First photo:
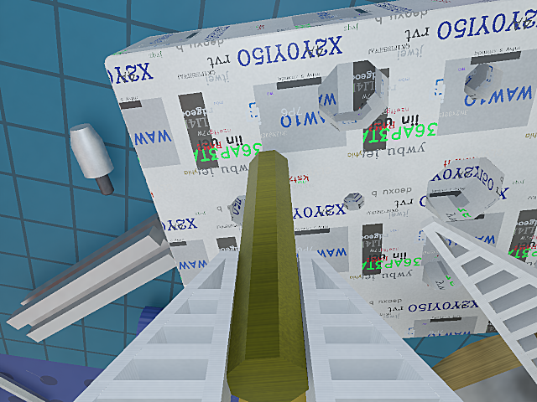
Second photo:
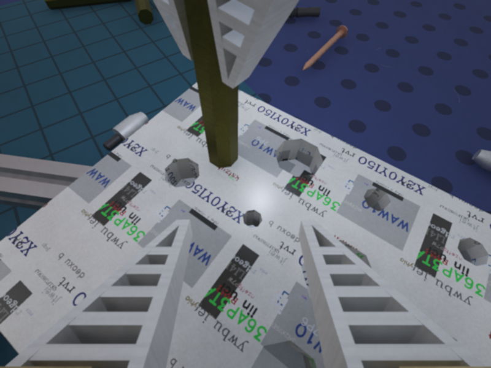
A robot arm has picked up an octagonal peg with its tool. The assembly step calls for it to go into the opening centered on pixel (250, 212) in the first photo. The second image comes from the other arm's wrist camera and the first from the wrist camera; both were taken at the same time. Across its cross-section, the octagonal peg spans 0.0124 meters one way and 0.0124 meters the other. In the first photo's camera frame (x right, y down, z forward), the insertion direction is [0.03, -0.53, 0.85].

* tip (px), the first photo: [269, 168]
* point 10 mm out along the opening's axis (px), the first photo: [247, 228]
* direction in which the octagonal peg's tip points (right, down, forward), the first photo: [0.01, -0.53, 0.85]
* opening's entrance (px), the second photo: [182, 172]
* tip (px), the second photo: [223, 155]
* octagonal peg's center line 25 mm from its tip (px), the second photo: [220, 114]
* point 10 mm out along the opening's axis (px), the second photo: [177, 158]
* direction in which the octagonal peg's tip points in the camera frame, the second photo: [-0.03, 0.50, 0.87]
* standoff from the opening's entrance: 0.6 mm
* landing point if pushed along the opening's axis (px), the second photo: [223, 156]
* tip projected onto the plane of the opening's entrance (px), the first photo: [269, 167]
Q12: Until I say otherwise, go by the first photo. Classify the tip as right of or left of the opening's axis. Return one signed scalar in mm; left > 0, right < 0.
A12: -5.2
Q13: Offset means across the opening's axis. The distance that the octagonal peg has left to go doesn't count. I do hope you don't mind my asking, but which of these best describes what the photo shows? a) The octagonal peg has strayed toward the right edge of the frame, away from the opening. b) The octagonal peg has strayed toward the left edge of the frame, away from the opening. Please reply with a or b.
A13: a
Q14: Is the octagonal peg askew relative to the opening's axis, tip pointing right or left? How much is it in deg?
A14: 1° left
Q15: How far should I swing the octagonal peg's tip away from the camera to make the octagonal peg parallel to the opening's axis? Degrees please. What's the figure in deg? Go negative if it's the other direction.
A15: 0
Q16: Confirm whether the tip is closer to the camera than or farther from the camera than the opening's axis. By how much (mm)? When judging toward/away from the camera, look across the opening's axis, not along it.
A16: 18.4 mm closer
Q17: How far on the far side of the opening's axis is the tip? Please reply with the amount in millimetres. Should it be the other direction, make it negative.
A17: -18.4
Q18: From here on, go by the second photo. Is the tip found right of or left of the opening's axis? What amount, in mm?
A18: 18.8 mm right
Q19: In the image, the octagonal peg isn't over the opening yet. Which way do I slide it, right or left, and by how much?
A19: Left, 18.8 mm
